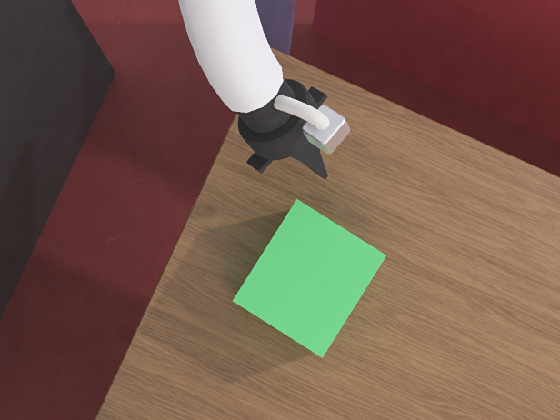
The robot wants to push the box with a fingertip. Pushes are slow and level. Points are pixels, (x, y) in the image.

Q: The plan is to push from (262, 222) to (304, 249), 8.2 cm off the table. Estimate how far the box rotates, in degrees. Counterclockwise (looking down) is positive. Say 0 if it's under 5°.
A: -14
